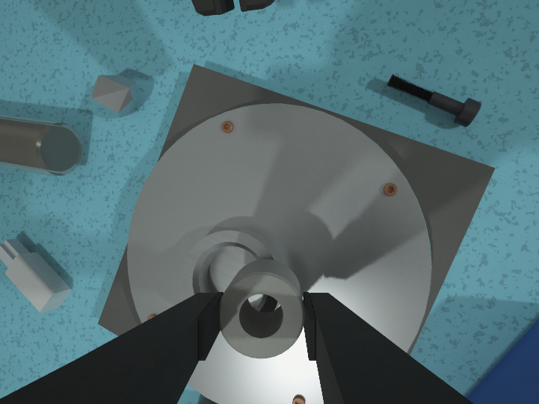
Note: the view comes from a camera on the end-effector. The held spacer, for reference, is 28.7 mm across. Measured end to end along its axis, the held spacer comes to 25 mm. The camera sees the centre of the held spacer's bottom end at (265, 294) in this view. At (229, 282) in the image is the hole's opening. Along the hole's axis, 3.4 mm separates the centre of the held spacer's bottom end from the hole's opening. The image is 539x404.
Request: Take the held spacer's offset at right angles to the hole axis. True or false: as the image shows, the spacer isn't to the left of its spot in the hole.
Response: True
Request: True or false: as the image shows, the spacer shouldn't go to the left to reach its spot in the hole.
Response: False
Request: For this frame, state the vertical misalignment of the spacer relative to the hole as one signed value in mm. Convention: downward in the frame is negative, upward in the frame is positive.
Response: -3.1 mm
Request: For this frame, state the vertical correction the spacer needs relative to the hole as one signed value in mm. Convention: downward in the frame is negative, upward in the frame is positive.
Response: +3.1 mm
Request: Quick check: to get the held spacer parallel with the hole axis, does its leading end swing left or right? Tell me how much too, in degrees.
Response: 13 degrees right
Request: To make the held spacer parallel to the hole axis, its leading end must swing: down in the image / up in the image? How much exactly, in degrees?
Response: 1 degree down
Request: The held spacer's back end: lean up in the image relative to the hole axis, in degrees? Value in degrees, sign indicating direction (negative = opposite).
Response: -1
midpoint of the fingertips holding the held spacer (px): (263, 307)
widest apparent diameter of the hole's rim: 73 px
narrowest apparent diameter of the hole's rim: 66 px
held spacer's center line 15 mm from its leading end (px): (263, 306)
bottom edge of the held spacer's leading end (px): (265, 330)
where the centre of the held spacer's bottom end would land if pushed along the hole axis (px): (268, 292)
